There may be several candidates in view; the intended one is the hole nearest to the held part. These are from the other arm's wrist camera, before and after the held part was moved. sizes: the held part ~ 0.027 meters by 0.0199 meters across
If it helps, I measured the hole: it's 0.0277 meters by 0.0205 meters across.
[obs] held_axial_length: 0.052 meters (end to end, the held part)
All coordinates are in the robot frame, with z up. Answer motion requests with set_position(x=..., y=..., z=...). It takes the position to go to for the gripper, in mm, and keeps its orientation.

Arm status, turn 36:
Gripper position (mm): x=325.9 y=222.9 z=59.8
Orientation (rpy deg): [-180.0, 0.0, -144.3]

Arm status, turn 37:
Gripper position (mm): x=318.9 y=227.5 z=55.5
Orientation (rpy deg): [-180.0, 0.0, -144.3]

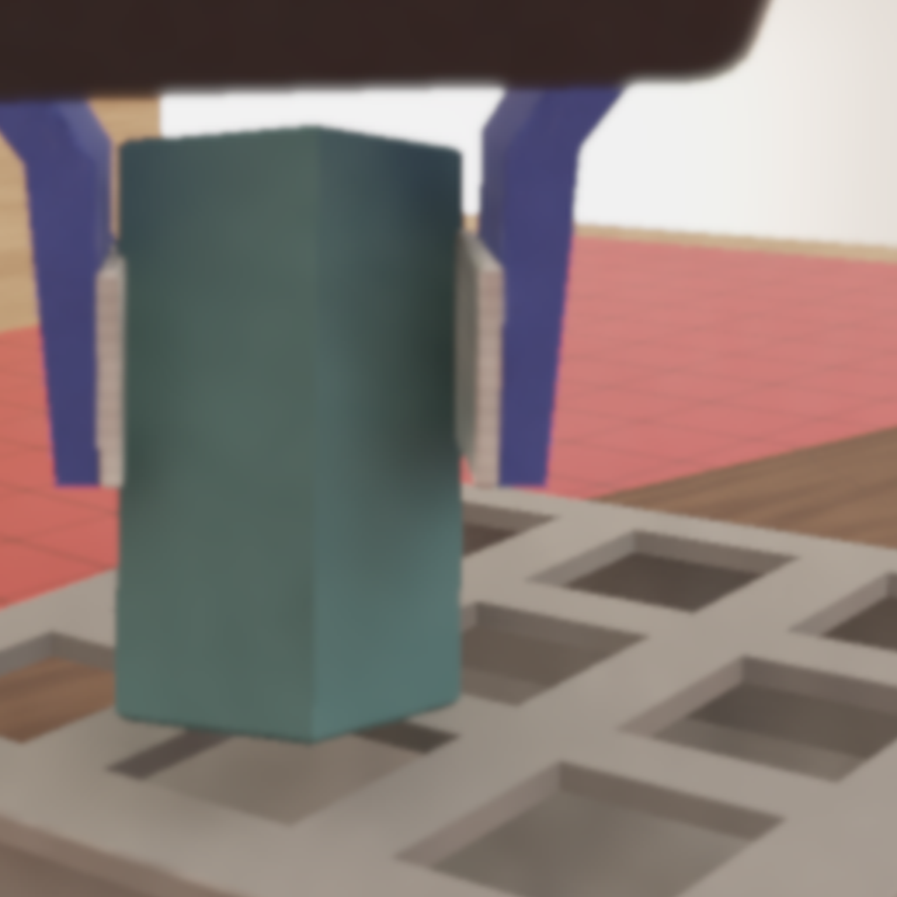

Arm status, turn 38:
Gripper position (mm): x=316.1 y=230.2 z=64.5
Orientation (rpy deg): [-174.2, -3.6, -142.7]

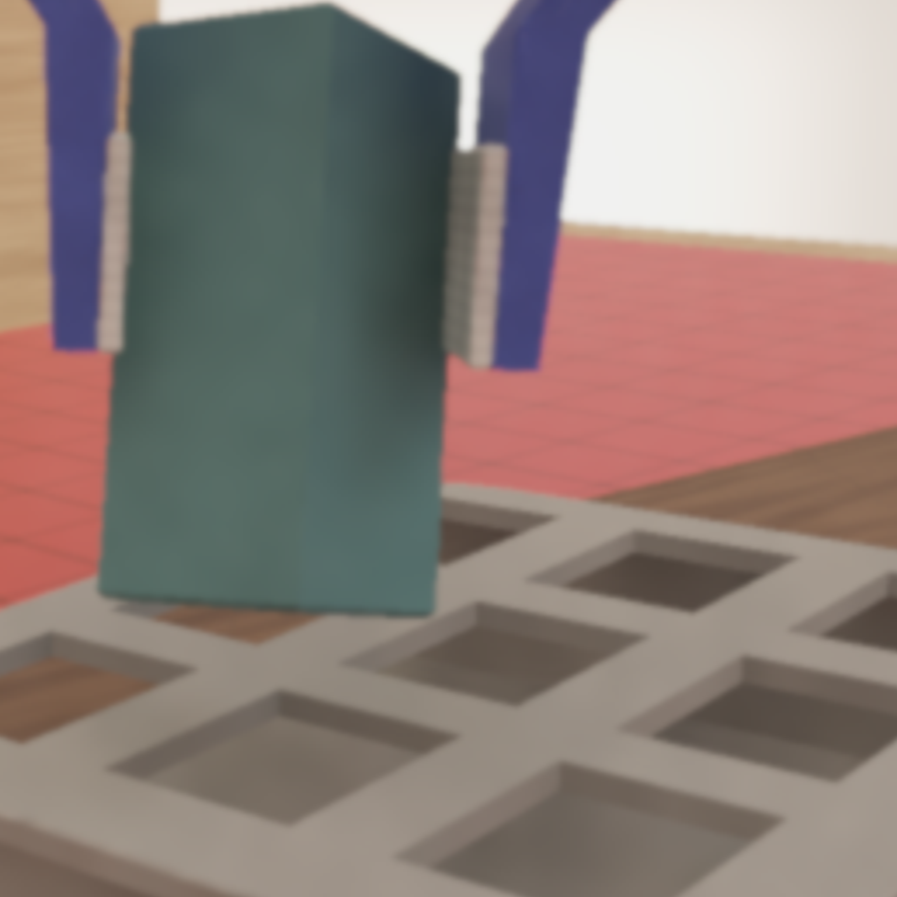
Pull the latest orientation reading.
[-174.2, -3.6, -142.7]
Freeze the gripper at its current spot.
set_position(x=316.1, y=230.2, z=64.5)
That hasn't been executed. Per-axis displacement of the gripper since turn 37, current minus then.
x=-2.8 y=2.7 z=9.0
